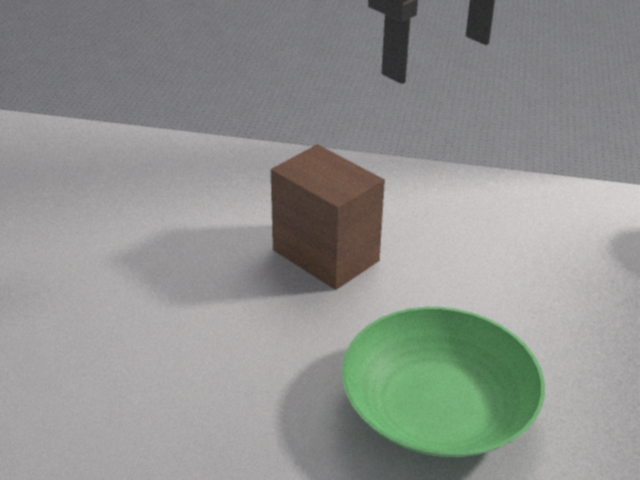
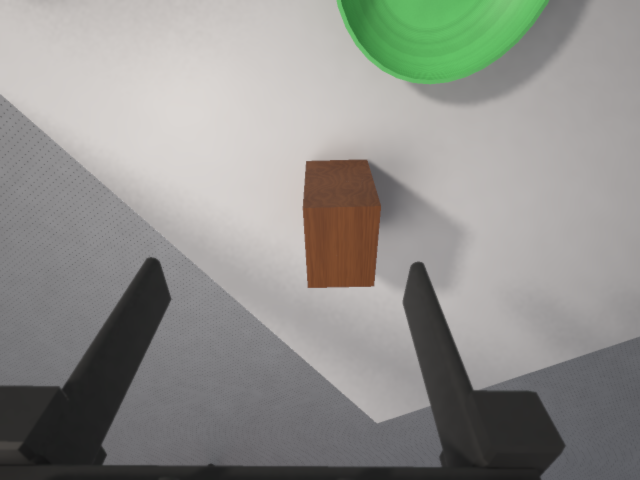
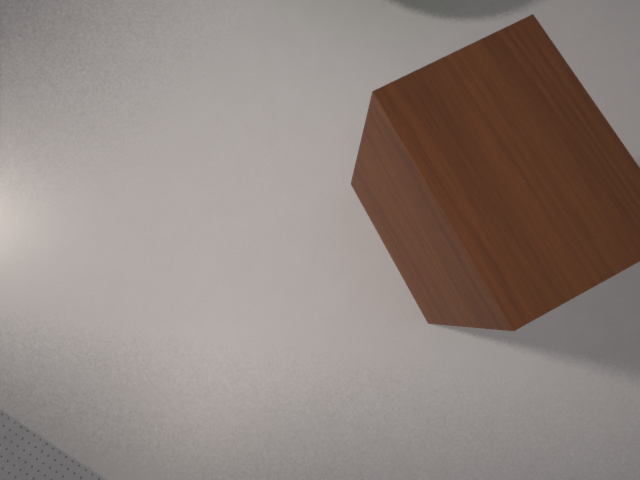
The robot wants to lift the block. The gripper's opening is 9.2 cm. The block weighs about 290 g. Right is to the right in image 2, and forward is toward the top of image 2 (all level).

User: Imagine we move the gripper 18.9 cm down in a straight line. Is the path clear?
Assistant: Yes
